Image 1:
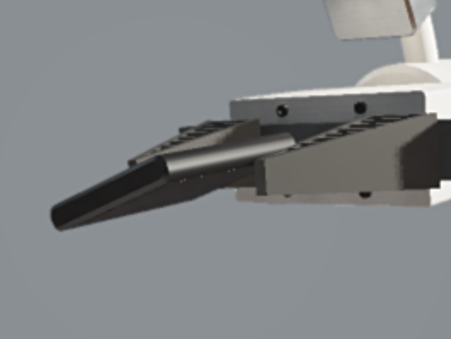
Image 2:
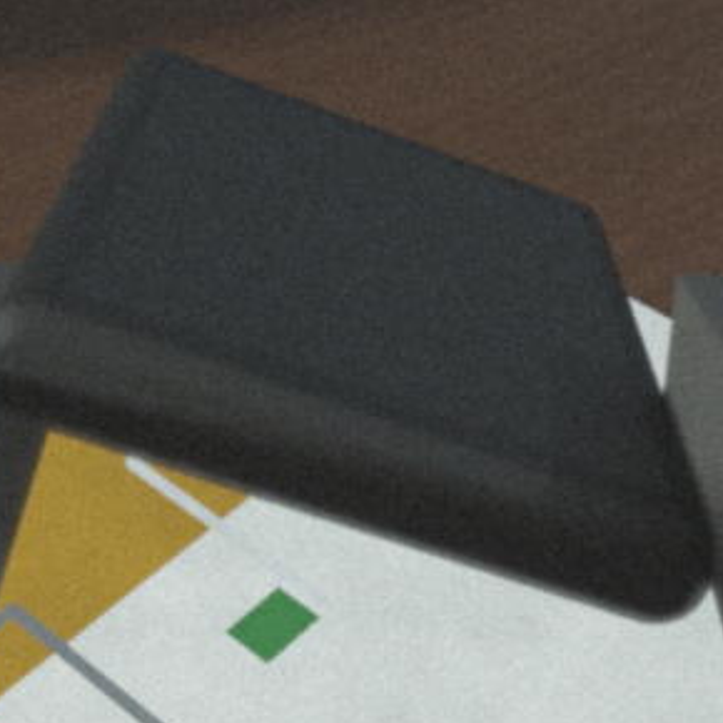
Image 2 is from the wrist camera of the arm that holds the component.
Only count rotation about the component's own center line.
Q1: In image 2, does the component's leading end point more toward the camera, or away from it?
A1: away
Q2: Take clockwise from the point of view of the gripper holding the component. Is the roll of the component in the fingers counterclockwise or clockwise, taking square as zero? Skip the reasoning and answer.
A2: clockwise
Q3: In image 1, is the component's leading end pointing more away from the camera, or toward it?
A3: toward
